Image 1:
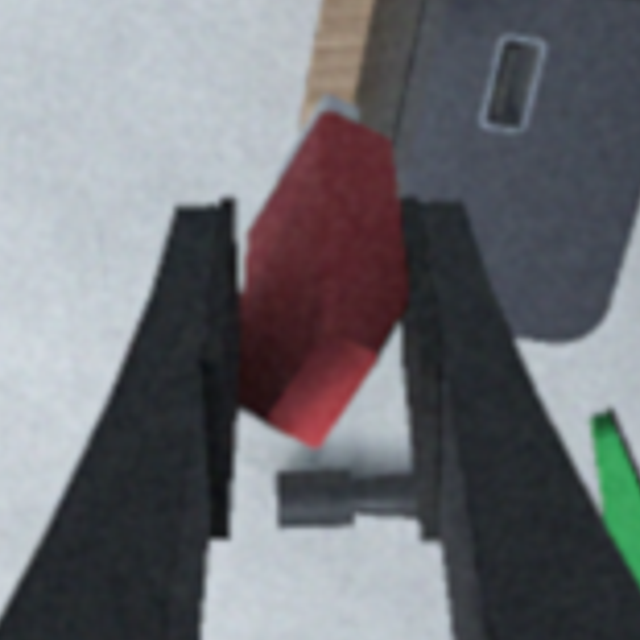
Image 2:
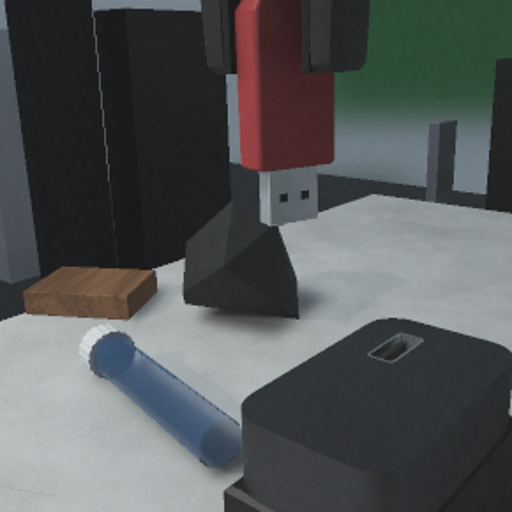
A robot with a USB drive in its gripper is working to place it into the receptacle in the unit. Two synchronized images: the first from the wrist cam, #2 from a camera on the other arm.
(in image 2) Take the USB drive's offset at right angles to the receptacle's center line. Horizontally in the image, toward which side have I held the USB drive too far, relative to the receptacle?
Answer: The left.

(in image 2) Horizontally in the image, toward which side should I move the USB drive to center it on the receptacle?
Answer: The right.

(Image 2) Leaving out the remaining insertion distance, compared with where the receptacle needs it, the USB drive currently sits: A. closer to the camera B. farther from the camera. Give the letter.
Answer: B
